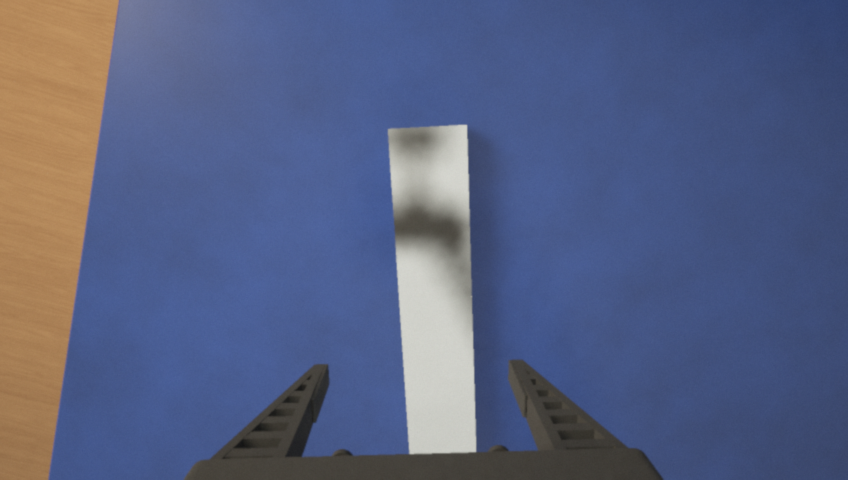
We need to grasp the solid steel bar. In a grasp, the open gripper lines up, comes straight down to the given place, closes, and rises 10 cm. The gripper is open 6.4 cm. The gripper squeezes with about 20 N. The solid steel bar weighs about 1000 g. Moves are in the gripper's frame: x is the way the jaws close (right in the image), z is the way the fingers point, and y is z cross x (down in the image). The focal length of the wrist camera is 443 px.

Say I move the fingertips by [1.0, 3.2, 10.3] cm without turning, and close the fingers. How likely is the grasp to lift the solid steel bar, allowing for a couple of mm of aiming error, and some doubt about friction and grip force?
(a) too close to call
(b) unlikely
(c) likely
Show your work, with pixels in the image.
Open fingertips: [382, 332] and [488, 330]
Their height above the table: 0.8 cm
Way in: clear.
The fingers overlap it by 0.6 cm from their tips.
Width at the pads: 4.1 cm
Once gripped, the pads press on it head-on.
Weight: about 1000 g
Center of mass: [436, 319], 0.8 cm horizontally from the middle of where it's gripped
The pads can hold that.
Answer: c
